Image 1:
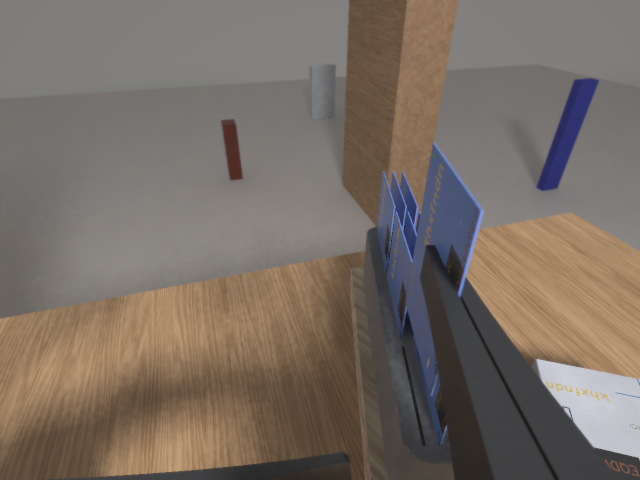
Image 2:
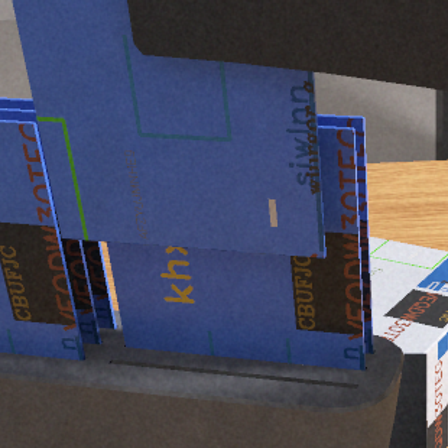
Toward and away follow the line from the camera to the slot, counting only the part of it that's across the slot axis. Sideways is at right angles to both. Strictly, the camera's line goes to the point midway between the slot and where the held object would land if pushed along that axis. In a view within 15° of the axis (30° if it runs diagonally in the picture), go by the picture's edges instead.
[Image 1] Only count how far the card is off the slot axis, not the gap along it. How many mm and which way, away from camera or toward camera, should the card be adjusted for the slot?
4.1 mm toward the camera.

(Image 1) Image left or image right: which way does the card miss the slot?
Image left

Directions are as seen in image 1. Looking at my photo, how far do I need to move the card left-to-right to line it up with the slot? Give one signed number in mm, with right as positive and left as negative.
+2.3 mm

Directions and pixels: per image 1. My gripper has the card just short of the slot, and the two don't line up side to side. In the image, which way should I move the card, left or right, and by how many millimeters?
Right, 2.3 mm
